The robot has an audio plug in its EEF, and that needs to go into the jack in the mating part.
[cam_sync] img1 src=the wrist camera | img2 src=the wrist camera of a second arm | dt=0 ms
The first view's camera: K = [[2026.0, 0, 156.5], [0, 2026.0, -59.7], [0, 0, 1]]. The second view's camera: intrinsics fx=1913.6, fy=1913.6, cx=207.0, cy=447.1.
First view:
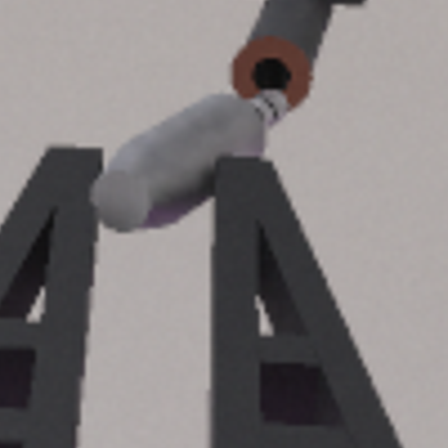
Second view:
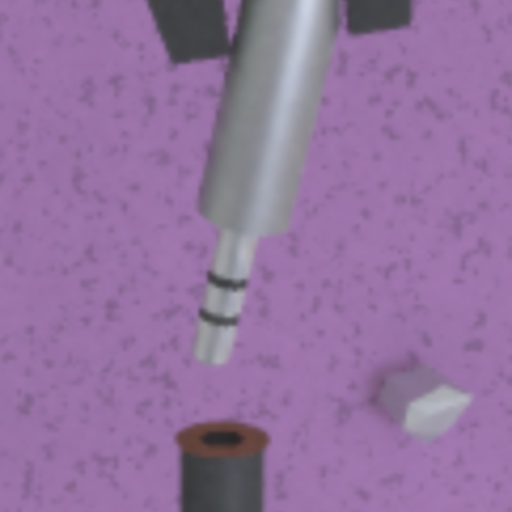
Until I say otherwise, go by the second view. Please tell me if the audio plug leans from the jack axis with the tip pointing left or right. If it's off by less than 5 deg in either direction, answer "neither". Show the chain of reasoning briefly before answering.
Tip at (208, 359)
30 mm back along its center line: (285, 34)
If it were straight, that would be at (210, 16)
The difference has a component of 73.9 px right
At about 12.28 px/mm, that's 73.9 / 12.28 = 6.0 mm
Its tail end leans asin(6.0 / 30) = 12° that way, so its tip points left
=> Left
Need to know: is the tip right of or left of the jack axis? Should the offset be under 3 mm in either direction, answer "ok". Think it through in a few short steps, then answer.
Tip at (208, 359), jack at (222, 439)
Gap along the axis ≈ 7.5 mm
Pushed straight in, it lands at (208, 437)
Its miss has a component of 13.9 px left
Scale that way ≈ 11.16 px/mm
Offset = 13.9 / 11.16 = 1.2 mm
=> ok
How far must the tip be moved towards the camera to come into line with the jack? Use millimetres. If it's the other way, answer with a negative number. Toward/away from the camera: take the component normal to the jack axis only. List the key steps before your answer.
The second view: tip at (208, 359), jack at (222, 439)
The first view: tip at (273, 105), jack at (271, 75)
Let g be the gap along the axis, d the offset away from the second view's camera, and s the offset to the right in the second view
s ≈ -1.2 mm
In the second view it looks 7.0 mm out along the axis: 0.93 g + 0.38 d = 7.0
In the first view it looks 2.6 mm out along the axis: 0.36 g + 0.9 d + 0.27 s = 2.6
Solving: g = 7.4 mm, d = 0.3 mm
=> 0.3
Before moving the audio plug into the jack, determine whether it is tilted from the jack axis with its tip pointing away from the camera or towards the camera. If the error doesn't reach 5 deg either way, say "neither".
Away
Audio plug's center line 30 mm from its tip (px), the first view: (162, 175)
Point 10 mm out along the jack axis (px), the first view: (257, 109)
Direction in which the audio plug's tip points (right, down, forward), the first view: [0.37, -0.13, 0.92]
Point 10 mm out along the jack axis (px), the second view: (223, 333)
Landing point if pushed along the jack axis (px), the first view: (282, 80)
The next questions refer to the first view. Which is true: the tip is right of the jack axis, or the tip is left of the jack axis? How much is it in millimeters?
Right, 1.3 mm
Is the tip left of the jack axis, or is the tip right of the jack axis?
Right
